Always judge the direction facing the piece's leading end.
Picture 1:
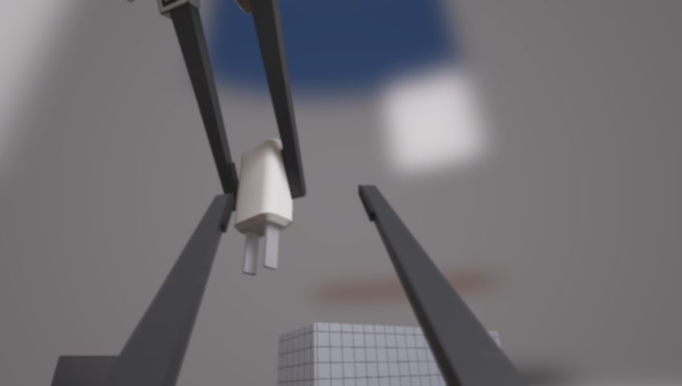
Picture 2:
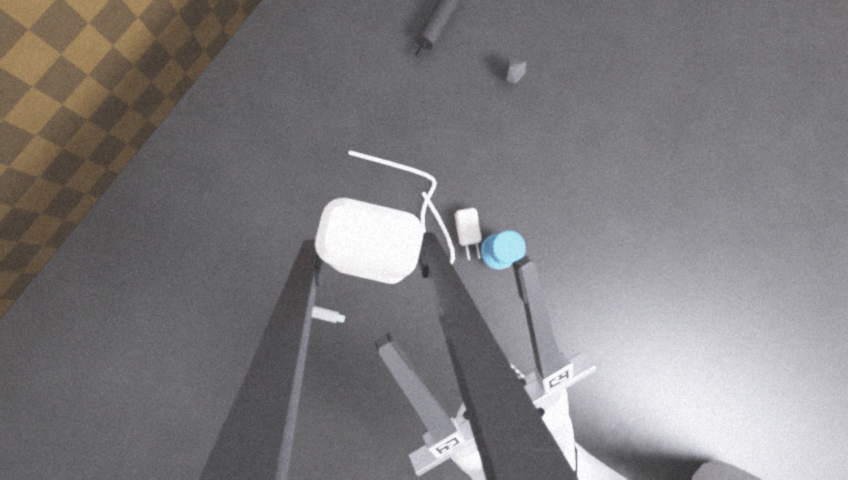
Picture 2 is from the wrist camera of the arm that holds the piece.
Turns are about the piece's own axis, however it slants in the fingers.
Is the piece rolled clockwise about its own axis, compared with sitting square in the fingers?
No
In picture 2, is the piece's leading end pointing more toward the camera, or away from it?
Away
